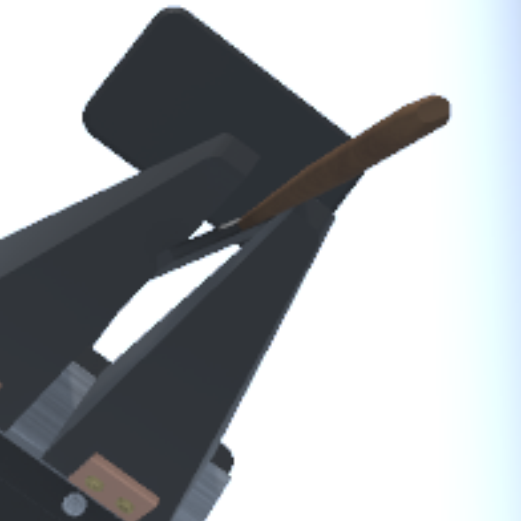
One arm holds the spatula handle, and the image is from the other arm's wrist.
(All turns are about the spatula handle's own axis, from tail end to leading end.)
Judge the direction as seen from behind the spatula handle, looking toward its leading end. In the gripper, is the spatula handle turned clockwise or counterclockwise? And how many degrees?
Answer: Counterclockwise, 30°
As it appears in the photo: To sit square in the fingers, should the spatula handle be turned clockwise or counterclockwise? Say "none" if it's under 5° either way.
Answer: Counterclockwise
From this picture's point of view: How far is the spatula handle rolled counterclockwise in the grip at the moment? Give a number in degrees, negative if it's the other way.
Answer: -30
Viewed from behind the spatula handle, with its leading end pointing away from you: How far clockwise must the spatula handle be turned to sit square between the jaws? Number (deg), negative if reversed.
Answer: 30
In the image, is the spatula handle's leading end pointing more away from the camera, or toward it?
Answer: Toward
